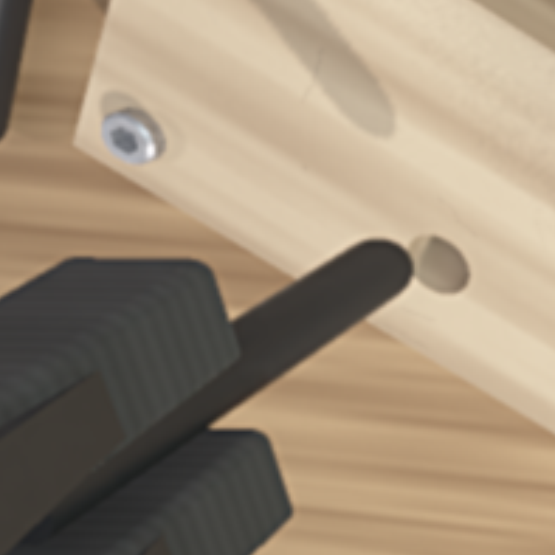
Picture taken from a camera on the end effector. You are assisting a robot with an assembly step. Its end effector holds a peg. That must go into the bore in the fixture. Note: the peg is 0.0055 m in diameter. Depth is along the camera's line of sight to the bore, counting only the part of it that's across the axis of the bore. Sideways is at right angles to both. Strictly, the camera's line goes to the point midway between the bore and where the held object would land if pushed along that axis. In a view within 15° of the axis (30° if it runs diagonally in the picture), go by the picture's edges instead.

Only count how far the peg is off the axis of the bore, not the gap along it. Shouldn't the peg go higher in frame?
No
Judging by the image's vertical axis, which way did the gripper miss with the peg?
Up
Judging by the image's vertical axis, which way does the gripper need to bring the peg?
Down
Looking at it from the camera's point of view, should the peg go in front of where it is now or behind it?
behind
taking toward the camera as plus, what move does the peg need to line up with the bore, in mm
-5.1 mm
